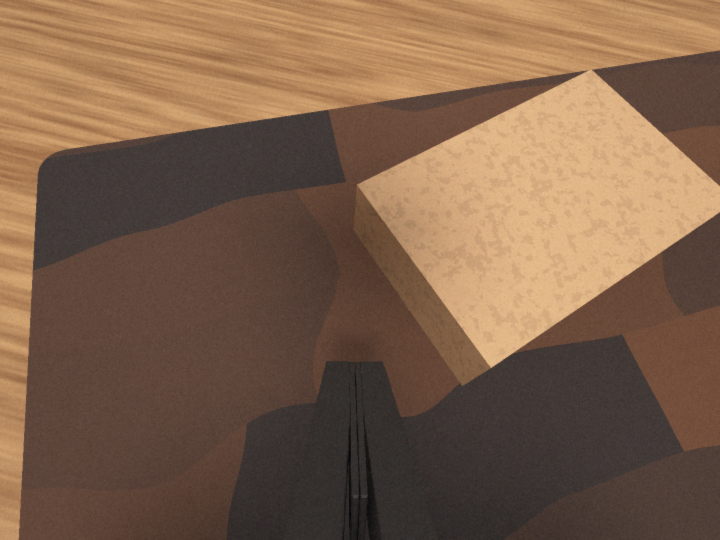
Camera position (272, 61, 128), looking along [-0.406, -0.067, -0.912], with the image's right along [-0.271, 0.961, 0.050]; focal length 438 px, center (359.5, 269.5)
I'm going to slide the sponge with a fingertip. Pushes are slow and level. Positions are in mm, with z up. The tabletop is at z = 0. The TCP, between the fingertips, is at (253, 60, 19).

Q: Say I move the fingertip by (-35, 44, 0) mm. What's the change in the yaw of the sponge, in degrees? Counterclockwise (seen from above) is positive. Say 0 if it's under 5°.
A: 20
